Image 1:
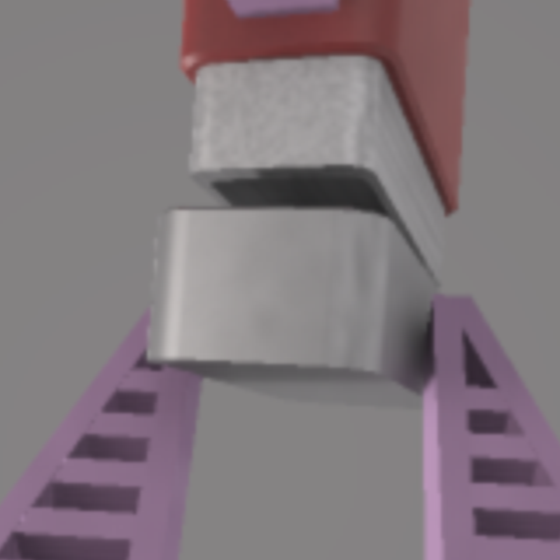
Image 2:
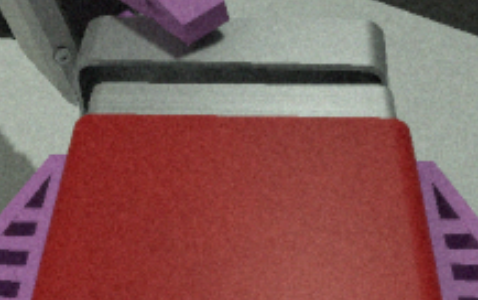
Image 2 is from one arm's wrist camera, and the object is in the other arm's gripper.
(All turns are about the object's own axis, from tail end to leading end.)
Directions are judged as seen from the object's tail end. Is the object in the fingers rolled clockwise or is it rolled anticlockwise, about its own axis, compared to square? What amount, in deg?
Anticlockwise, 13 degrees
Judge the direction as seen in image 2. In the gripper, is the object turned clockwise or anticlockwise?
Clockwise
